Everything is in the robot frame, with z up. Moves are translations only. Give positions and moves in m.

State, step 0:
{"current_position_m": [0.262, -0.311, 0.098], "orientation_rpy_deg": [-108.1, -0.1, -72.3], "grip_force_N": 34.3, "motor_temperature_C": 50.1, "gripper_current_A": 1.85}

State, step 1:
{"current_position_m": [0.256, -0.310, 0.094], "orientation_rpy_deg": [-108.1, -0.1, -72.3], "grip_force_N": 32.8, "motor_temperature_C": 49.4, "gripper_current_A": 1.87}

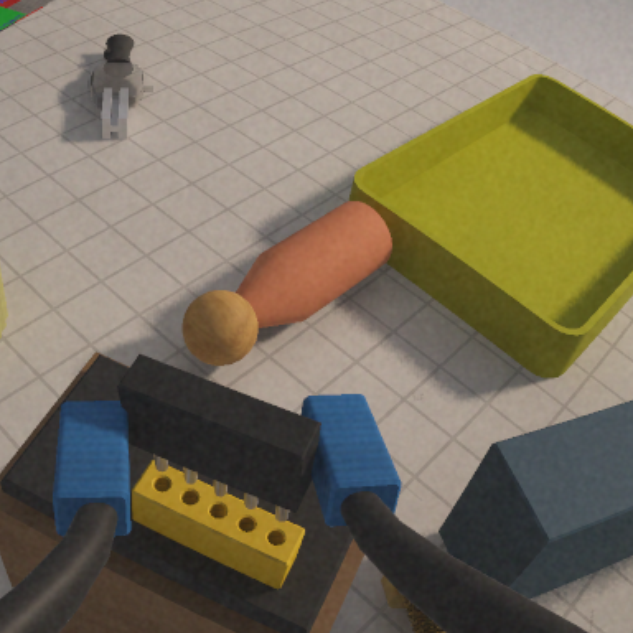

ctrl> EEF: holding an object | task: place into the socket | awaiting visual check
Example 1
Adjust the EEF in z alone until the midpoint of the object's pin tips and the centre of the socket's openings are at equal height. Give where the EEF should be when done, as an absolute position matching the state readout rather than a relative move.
[0.256, -0.310, 0.088]
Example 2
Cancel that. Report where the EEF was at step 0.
[0.262, -0.311, 0.098]
